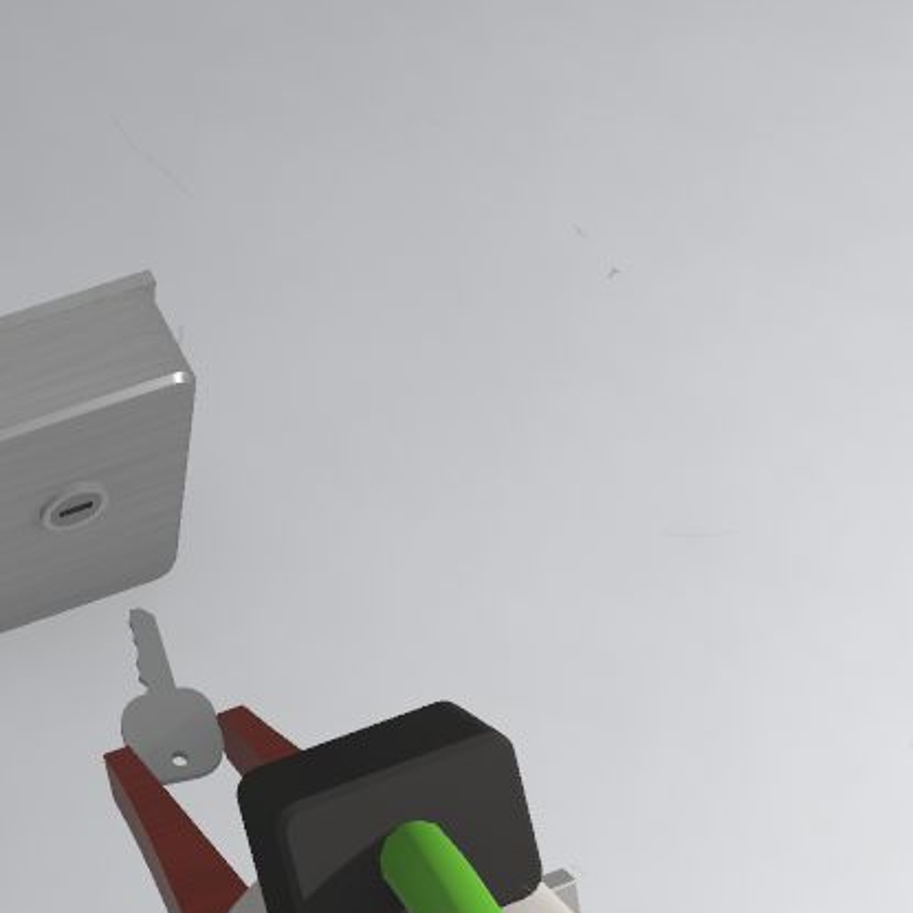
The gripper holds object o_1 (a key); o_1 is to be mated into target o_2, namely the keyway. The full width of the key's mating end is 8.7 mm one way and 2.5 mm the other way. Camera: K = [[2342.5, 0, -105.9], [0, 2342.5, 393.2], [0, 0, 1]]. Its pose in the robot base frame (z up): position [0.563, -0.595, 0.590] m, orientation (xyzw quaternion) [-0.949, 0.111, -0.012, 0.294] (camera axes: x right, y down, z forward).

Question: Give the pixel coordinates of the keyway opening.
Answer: (76, 509)

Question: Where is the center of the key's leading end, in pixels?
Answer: (134, 611)

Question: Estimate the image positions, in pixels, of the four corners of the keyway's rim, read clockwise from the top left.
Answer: (59, 511), (92, 500), (92, 506), (59, 518)

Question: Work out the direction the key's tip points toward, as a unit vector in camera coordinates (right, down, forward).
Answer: [-0.20, -0.81, 0.55]

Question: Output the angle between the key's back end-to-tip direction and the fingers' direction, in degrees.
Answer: 36

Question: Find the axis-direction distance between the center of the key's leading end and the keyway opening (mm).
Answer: 28.4

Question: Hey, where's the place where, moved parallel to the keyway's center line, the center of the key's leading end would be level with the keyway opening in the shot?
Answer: (92, 523)

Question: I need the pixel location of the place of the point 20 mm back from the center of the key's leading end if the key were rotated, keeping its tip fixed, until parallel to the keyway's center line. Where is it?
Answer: (166, 675)

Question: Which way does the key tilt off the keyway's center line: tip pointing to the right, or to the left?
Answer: Right

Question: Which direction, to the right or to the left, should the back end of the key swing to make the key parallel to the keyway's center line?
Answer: Right

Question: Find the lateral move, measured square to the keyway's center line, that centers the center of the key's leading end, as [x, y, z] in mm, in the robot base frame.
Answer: [-4.9, -0.6, 10.0]

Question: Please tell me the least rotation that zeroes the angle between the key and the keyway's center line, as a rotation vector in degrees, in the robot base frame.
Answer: [0, 0, 8]

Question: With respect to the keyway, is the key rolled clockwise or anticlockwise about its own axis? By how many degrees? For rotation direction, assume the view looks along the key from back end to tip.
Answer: Can't tell exactly from this view: probably between 17° clockwise and 14° anticlockwise. A closer look or another angle would help.

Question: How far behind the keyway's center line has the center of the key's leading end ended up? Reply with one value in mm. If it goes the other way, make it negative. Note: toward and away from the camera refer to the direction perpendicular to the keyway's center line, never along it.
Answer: +10.9

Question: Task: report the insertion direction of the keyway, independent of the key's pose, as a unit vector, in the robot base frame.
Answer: [-0.13, 0.99, 0.00]

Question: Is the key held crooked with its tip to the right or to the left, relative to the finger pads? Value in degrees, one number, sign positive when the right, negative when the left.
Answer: +8

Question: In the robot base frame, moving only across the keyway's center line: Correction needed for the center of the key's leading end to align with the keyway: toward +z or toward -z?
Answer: +z
